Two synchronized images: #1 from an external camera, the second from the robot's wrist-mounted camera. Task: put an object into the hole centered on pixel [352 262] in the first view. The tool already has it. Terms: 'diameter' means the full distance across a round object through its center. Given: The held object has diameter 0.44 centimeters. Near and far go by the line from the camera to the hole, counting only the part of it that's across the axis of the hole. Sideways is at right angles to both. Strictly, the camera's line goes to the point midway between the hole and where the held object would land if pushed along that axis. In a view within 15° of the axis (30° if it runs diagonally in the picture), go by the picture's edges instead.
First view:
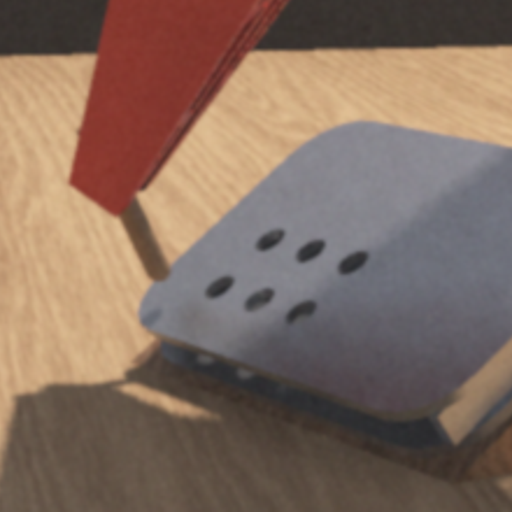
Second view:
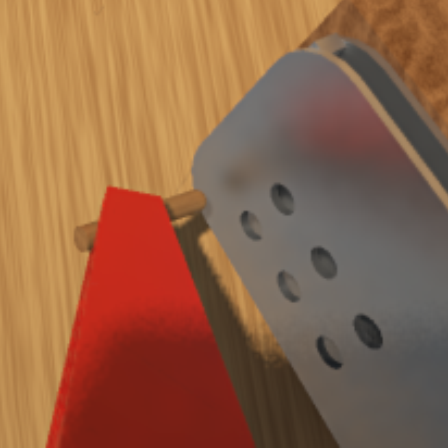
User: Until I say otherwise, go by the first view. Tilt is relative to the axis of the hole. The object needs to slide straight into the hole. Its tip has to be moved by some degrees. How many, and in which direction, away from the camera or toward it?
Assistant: 7.8 degrees, away from the camera.
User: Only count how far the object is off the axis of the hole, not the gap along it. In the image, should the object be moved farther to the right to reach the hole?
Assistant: Yes
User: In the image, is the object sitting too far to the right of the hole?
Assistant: No
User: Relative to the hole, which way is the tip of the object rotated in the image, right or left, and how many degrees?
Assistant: Left, 7.2 degrees
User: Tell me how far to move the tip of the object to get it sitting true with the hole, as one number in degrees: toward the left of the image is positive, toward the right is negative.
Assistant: -7.2°
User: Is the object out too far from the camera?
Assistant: Yes
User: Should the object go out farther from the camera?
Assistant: No
